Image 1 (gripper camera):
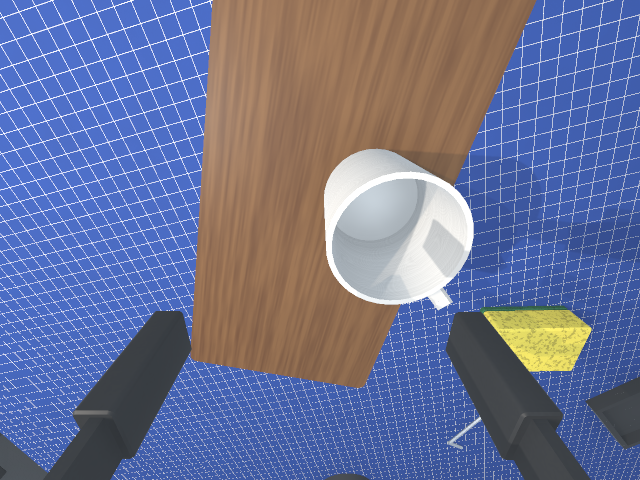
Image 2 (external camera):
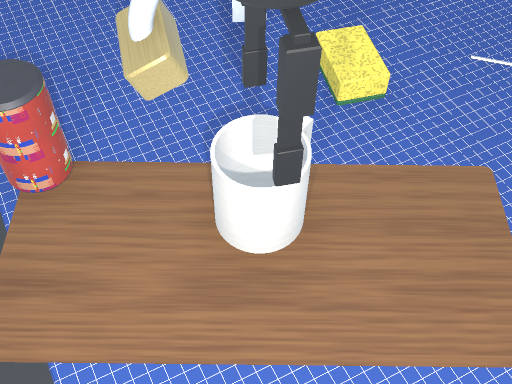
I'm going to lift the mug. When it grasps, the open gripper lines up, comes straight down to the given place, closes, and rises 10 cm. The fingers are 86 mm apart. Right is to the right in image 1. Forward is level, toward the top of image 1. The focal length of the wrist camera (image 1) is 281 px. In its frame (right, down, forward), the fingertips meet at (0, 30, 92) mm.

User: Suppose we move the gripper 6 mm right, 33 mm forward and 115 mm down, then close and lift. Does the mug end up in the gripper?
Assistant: No.

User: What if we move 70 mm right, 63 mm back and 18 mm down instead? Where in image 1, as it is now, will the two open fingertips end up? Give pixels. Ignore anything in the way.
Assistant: (374, 404) and (552, 404)

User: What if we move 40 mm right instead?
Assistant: (310, 330) and (571, 331)
